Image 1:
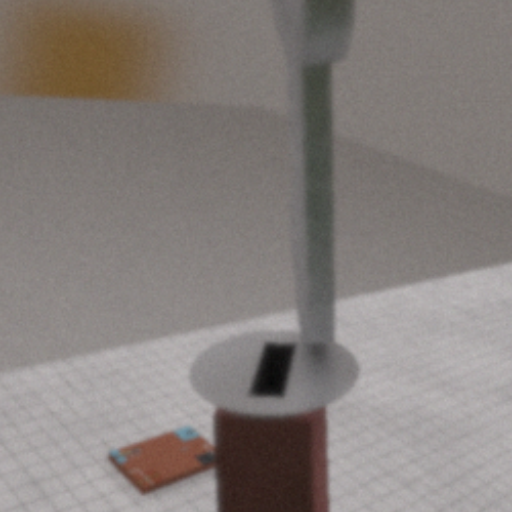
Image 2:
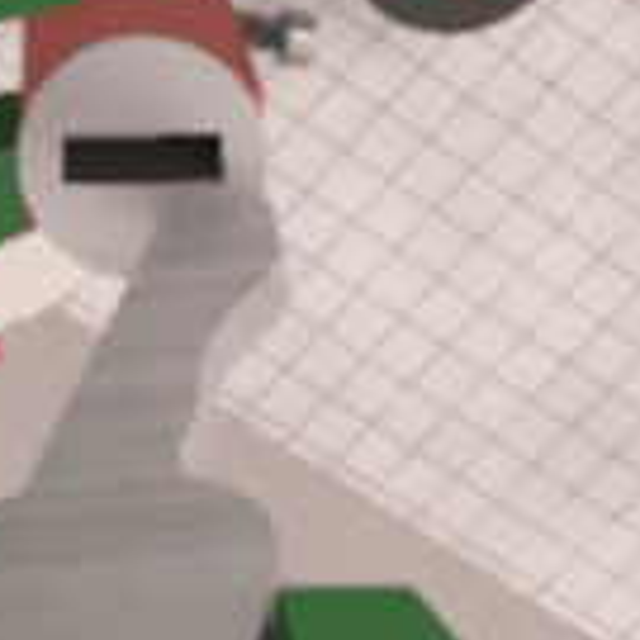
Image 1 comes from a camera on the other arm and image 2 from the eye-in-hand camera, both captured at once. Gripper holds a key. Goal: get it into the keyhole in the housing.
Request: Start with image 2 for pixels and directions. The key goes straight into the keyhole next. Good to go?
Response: Not yet. Swing the key's tail end 18 degrees right, pivoting on its tip. Turn it 16 degrees clockwise, as seen from its tail end. Move the key 5 mm left and 4 mm towards the camera. Then slide it straight in.
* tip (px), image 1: (313, 332)
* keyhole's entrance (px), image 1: (273, 368)
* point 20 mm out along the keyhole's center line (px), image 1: (266, 144)
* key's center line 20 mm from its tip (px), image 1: (307, 149)
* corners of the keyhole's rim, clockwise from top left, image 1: (264, 342), (297, 343), (284, 398), (247, 397)
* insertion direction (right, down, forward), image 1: [0.03, 0.99, 0.12]
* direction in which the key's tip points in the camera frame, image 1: [0.05, 0.90, 0.42]
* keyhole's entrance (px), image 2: (142, 158)
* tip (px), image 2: (244, 210)
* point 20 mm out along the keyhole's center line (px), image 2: (169, 331)
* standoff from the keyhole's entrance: 1 mm
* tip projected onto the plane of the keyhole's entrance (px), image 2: (243, 205)
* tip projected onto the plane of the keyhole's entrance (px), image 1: (313, 338)
